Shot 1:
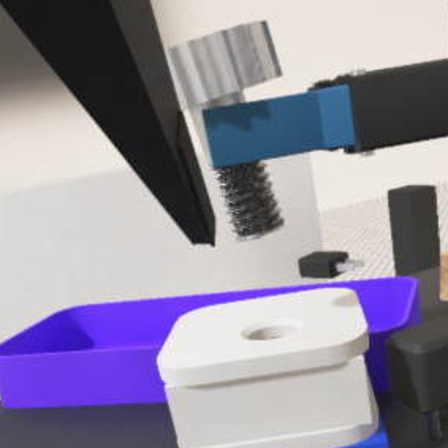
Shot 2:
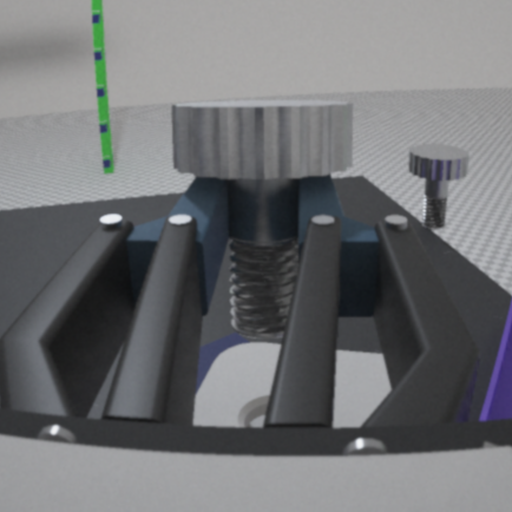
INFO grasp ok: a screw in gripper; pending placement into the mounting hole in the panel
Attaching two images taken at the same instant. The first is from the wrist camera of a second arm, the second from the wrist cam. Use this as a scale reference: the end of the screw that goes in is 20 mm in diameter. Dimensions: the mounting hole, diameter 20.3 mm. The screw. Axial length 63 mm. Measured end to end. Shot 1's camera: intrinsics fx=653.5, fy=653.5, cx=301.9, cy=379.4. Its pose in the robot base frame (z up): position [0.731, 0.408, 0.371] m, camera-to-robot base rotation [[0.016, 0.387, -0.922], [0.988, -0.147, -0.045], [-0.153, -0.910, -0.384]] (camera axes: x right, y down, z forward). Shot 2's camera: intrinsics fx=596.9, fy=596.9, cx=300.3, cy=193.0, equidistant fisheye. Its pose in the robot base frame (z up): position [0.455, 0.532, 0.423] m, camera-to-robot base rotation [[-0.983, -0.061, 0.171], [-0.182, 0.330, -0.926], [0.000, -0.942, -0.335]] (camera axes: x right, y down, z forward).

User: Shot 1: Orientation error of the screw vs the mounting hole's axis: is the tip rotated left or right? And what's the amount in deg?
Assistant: 9° right
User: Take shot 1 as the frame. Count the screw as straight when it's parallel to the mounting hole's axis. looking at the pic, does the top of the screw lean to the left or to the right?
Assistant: left
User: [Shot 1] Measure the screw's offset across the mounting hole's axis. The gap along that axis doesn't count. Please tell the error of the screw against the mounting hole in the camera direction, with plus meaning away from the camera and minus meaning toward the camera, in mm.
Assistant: -1.6 mm
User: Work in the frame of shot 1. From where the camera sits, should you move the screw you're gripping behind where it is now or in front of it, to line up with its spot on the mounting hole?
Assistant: Behind
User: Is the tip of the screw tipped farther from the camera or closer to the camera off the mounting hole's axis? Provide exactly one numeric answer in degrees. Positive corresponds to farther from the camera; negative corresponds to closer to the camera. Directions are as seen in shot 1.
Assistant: 1
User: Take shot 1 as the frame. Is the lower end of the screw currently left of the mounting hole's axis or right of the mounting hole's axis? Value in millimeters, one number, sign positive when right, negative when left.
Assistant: 2.5
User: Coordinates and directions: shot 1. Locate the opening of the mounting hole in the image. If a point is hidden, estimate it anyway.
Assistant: (271, 329)
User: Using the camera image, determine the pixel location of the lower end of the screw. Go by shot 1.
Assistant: (260, 232)
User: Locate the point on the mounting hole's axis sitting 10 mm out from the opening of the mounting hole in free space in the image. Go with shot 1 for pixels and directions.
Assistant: (267, 304)
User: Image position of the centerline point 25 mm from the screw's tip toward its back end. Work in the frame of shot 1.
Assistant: (237, 163)
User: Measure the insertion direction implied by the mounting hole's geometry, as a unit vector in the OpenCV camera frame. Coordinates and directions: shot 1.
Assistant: [0.15, 0.91, 0.38]
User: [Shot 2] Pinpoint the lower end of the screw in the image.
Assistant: (265, 326)
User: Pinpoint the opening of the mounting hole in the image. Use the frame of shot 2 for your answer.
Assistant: (275, 417)
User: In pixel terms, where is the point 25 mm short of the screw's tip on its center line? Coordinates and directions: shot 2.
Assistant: (264, 242)
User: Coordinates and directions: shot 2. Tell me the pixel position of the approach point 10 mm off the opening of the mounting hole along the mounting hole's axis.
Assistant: (274, 394)
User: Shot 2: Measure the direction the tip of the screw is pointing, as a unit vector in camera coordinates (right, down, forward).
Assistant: [0.00, 0.98, 0.19]
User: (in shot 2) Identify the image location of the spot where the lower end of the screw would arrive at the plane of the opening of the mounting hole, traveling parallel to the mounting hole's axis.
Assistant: (269, 422)
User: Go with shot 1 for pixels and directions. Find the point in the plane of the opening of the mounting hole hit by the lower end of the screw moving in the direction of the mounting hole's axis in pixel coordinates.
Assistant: (278, 329)
